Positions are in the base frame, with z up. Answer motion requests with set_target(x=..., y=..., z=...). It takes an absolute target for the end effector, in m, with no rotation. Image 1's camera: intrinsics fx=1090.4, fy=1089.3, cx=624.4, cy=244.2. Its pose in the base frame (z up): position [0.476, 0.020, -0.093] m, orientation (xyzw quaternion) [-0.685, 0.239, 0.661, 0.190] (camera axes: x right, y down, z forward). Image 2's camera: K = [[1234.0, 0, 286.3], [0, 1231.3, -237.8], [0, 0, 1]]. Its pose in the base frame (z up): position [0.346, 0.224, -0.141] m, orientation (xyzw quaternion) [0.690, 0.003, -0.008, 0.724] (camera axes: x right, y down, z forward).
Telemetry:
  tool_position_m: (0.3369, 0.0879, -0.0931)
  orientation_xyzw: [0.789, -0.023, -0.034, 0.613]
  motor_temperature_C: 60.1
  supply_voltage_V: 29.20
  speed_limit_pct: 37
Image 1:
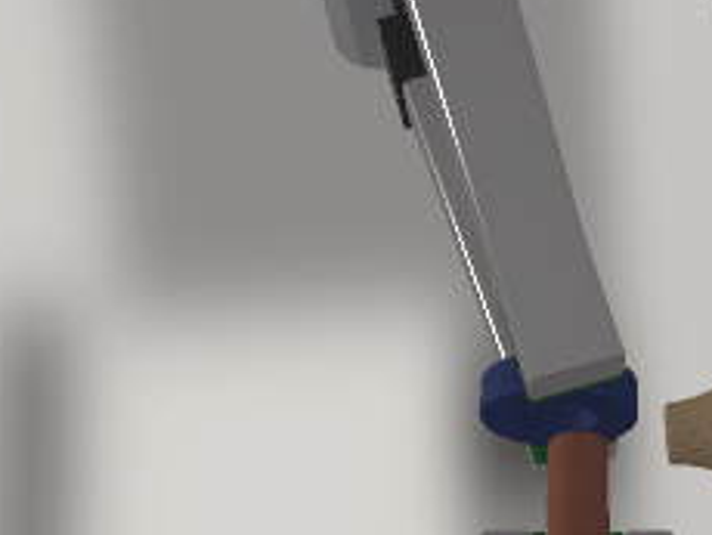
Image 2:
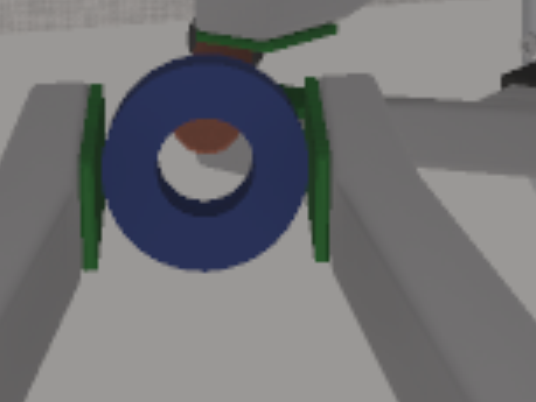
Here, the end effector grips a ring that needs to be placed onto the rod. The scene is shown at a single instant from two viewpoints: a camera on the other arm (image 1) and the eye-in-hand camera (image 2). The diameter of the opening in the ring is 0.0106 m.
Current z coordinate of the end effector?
-0.0931 m

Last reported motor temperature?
60.1 C

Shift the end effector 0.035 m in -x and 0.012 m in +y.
set_target(x=0.3019, y=0.0999, z=-0.0931)
